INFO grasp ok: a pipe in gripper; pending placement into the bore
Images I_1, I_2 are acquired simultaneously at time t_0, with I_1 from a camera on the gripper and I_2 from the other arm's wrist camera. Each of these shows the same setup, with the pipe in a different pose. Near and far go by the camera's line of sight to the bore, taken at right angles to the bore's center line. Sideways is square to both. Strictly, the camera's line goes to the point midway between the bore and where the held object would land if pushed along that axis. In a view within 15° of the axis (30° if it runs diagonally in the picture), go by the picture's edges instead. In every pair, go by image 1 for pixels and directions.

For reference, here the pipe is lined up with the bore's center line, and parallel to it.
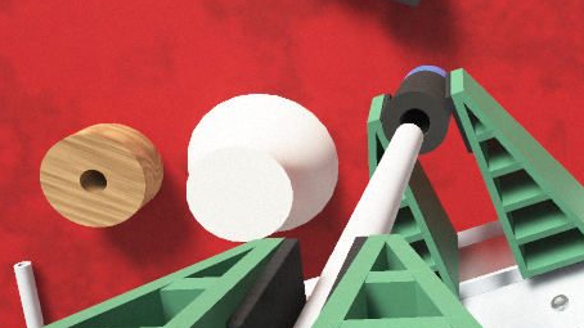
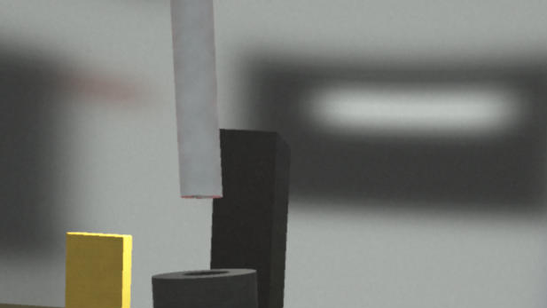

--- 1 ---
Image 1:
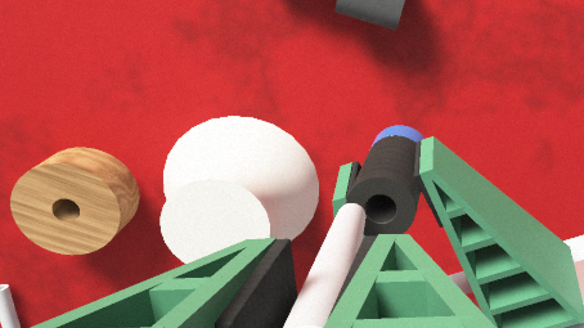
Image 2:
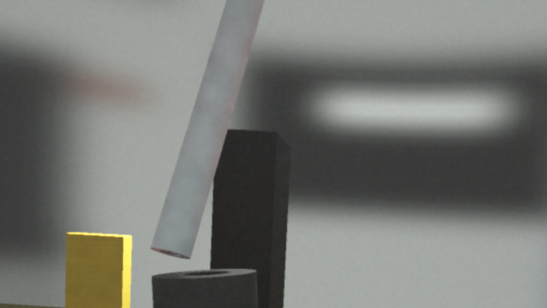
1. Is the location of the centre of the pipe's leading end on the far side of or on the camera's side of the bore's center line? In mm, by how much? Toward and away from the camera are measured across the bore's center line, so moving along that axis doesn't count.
far side, 2.6 mm
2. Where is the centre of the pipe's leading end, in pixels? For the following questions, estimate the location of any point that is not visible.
x=351, y=217
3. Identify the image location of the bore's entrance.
x=380, y=209

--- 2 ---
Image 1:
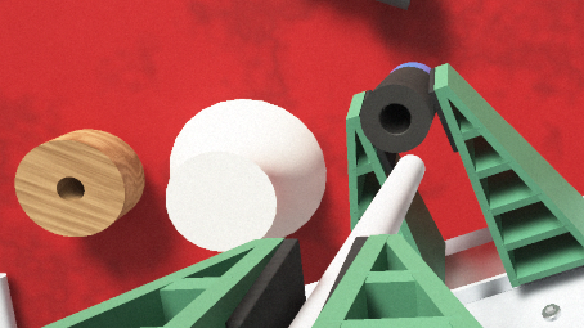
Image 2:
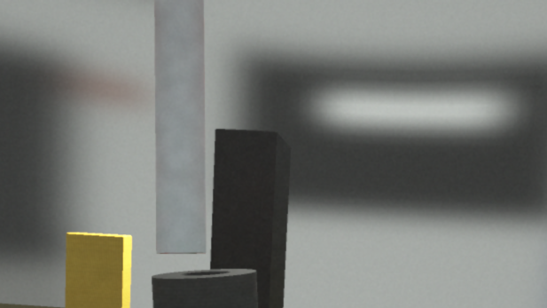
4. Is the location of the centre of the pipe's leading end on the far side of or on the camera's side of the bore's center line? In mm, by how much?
far side, 7.3 mm
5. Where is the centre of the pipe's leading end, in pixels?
x=410, y=168
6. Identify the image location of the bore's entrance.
x=395, y=119

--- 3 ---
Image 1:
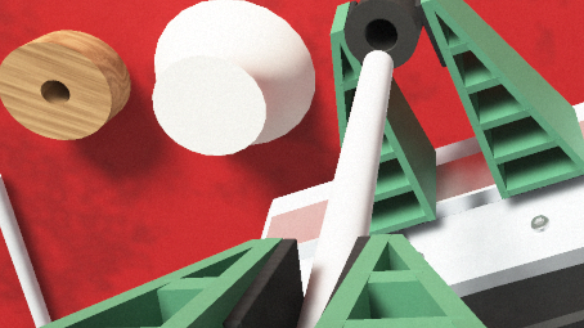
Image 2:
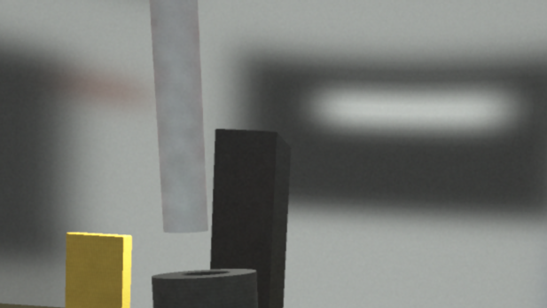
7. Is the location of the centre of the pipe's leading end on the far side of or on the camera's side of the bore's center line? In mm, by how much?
far side, 3.7 mm
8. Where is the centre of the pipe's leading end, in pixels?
x=378, y=64
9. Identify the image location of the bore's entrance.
x=381, y=35

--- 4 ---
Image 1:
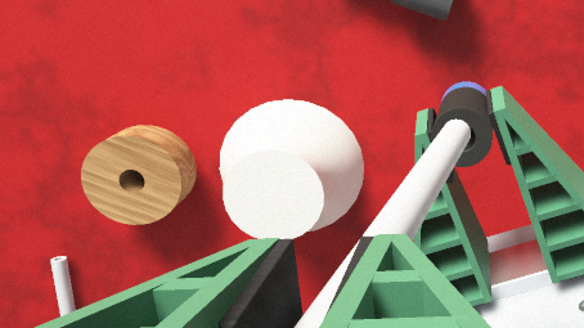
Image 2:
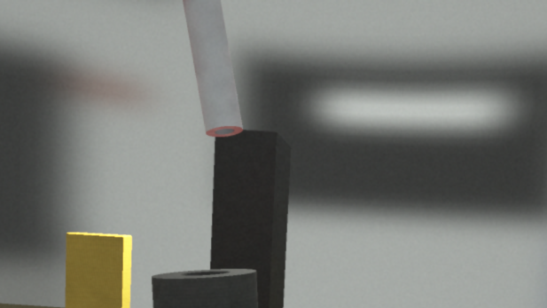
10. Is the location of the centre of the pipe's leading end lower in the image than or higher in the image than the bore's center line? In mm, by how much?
higher, 7.6 mm
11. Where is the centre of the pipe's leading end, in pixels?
x=456, y=132
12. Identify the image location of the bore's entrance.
x=461, y=138
